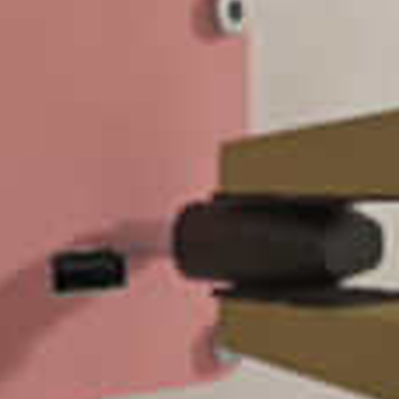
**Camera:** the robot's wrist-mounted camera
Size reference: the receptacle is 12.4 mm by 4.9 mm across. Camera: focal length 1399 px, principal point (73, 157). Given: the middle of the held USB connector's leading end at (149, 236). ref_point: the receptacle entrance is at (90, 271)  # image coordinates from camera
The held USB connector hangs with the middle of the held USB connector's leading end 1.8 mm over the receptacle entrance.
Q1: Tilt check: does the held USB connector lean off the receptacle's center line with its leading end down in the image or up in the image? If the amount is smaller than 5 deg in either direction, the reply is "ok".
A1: ok
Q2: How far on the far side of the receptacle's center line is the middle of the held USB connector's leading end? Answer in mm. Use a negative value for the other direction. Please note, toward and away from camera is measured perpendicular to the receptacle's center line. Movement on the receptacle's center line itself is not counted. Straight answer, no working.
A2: 8
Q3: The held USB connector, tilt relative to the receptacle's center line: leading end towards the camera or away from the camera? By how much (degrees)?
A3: 0 deg
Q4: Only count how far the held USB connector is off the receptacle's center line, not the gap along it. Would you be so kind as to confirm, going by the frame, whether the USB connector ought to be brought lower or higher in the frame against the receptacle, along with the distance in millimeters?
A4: Lower, 5 mm
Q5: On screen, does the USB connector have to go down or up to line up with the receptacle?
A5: Down
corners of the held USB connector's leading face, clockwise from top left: (114, 219), (181, 217), (182, 251), (114, 256)
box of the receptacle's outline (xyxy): [53, 249, 127, 294]
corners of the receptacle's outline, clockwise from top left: (53, 253), (127, 249), (127, 288), (53, 294)
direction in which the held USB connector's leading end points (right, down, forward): [-0.67, 0.01, 0.74]
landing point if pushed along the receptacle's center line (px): (138, 235)
